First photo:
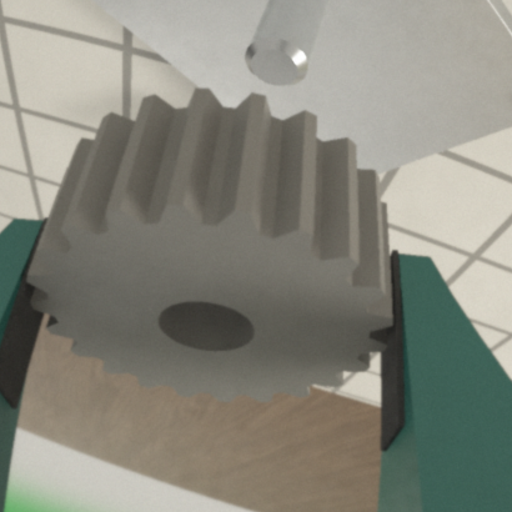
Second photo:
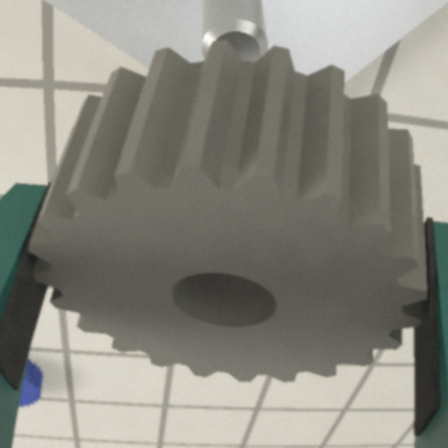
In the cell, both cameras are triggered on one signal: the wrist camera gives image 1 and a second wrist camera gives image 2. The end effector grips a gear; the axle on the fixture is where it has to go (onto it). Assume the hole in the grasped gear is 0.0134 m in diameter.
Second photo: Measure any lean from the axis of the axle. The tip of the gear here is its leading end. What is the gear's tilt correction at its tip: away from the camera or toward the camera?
The tip needs 6° away from the camera.
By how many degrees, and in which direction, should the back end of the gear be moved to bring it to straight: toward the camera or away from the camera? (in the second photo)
6°, toward the camera
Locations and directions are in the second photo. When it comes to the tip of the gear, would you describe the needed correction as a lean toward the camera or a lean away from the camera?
Away
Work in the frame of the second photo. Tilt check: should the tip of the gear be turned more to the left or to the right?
left
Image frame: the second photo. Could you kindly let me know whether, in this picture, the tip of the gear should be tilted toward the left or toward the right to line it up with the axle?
The tip should be tilted toward the left.
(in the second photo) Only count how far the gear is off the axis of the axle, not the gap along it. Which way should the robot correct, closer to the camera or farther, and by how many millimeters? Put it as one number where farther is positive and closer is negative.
+0.6 mm
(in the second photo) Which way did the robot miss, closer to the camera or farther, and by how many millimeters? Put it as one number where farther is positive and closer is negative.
-0.6 mm
